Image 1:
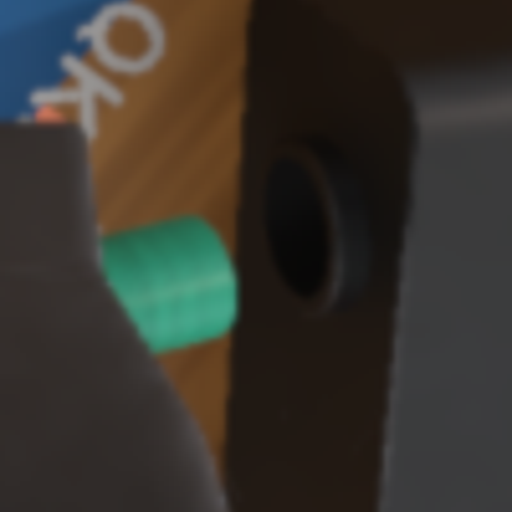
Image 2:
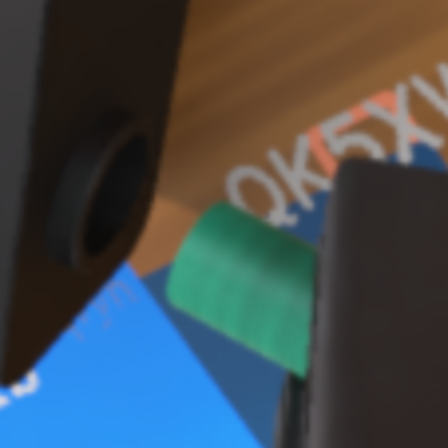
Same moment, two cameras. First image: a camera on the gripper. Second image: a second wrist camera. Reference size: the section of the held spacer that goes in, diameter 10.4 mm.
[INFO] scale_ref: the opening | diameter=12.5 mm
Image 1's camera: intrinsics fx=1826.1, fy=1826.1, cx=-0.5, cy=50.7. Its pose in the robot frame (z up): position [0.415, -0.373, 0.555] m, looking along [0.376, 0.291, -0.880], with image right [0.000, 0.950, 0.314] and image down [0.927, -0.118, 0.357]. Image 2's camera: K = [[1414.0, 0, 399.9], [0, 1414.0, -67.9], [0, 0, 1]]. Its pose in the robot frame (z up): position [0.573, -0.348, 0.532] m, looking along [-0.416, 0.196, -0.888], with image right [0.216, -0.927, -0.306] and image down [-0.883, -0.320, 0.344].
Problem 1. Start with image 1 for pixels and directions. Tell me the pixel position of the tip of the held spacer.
[200, 275]
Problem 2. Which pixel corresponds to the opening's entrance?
[295, 227]
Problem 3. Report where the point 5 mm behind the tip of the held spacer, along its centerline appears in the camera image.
[149, 289]
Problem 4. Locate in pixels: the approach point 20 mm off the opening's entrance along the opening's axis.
[80, 262]
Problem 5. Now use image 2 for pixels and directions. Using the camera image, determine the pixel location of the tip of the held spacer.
[201, 252]
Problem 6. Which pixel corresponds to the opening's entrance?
[117, 195]
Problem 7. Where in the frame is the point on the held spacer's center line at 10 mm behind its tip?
[293, 302]
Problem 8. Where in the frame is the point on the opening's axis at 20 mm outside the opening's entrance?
[308, 271]
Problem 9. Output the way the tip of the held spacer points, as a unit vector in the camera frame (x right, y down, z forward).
[-0.87, -0.37, 0.33]
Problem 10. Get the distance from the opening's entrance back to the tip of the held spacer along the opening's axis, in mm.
10.7
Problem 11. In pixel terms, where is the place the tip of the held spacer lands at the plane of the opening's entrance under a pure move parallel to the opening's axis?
[97, 210]
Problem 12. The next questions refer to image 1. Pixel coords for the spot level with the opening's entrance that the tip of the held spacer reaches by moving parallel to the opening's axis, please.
[316, 256]
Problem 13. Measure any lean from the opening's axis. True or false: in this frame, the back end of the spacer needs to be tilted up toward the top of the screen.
True
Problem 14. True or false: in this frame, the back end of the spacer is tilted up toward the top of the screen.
False
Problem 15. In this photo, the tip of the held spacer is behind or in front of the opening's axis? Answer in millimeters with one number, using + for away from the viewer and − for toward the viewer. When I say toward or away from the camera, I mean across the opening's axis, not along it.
-3.1
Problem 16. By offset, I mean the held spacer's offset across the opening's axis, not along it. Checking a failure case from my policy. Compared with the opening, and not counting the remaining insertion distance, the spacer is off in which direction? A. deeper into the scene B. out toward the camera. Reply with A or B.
B
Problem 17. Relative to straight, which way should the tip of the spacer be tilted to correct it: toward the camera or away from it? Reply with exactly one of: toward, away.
toward
